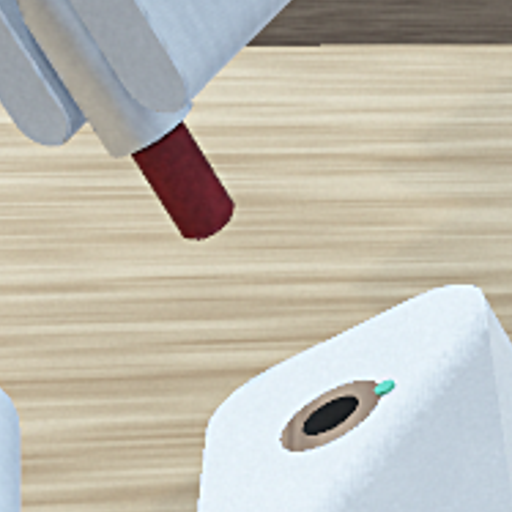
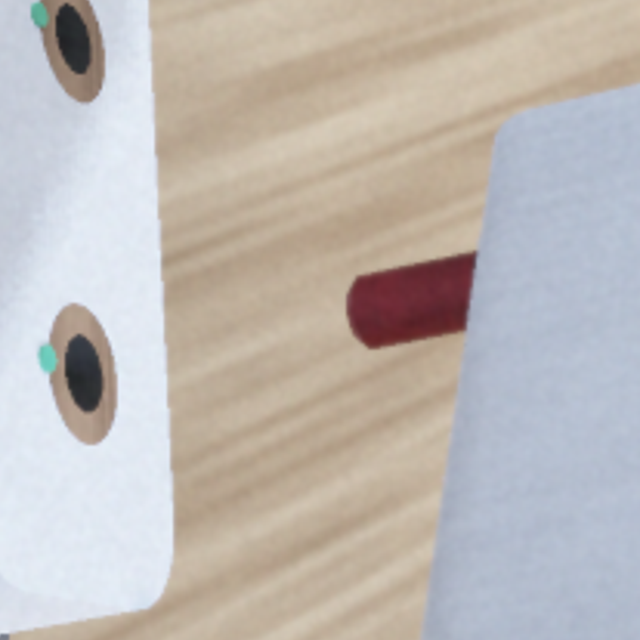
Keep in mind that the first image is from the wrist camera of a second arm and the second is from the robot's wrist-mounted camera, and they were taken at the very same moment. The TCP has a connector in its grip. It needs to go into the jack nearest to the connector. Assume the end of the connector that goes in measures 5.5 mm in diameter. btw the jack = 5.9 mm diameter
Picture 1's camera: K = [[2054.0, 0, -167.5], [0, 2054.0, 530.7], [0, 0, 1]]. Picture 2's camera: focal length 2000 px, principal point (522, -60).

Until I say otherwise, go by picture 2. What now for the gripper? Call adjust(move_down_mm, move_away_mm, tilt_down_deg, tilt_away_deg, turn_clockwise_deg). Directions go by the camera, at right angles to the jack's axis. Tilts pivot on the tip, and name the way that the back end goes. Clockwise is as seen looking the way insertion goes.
adjust(0.1, 0.1, 0, 0, 0)
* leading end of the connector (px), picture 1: (213, 227)
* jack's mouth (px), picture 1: (330, 415)
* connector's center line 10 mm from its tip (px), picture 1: (156, 138)
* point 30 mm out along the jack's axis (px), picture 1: (168, 159)
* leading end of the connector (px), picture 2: (355, 314)
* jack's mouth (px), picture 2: (83, 373)
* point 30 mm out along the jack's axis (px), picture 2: (455, 295)
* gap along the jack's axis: 22.3 mm
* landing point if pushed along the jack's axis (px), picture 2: (82, 371)
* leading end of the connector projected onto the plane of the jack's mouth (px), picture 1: (331, 415)
